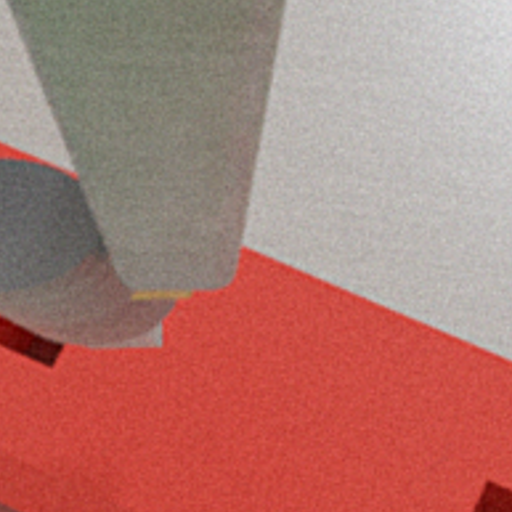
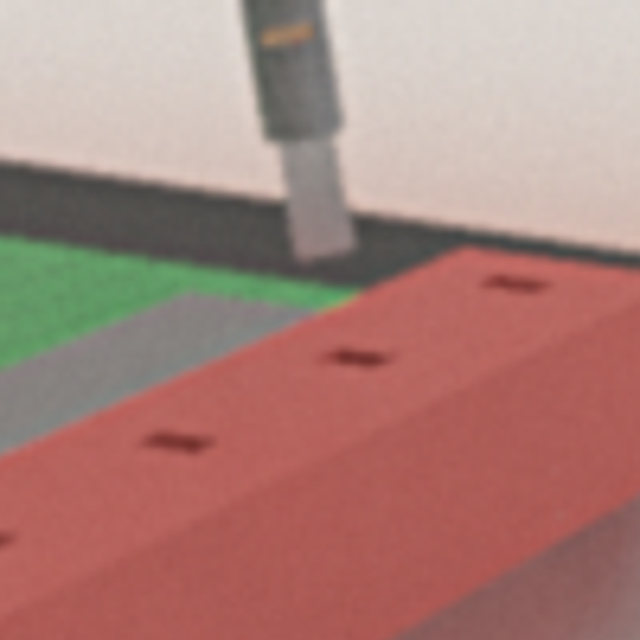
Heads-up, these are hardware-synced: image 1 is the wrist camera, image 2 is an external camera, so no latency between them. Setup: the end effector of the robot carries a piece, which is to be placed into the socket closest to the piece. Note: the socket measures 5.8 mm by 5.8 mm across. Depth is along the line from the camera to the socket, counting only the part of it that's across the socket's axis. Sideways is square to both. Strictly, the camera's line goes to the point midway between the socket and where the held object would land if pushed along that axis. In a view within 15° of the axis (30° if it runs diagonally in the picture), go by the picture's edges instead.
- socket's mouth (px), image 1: (36, 321)
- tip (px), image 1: (127, 312)
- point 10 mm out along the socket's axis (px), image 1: (14, 270)
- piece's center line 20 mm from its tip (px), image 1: (54, 262)
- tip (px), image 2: (325, 252)
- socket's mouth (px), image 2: (356, 358)
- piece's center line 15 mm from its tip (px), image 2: (294, 77)
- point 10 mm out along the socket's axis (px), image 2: (362, 245)
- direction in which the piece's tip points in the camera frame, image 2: [0.18, 0.93, 0.31]
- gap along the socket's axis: 11 mm
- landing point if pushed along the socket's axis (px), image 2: (318, 377)
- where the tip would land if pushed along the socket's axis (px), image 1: (145, 366)
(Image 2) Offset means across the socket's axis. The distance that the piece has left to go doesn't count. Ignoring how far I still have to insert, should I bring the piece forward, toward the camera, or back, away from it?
I should bring it back.
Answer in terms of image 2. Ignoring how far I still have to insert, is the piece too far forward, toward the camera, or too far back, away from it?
It's too far forward.
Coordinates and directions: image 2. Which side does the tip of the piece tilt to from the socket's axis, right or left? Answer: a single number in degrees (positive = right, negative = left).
+13
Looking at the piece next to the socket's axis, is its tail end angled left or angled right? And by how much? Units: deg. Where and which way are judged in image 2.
13° left
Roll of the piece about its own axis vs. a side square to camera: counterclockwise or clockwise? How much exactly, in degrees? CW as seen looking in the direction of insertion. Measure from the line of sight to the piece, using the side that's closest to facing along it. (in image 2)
Can't tell exactly from this view: somewhere between 37° clockwise and 14° counterclockwise. I'd look again from closer, or from another side.
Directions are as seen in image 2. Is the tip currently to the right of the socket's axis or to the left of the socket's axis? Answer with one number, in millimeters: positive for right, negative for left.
-3
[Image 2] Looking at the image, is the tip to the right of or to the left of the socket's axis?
left
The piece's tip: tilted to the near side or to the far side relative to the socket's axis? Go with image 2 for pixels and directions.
near side
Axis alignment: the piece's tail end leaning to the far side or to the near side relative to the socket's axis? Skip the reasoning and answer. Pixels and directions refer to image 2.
far side
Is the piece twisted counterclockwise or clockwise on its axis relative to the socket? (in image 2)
counterclockwise
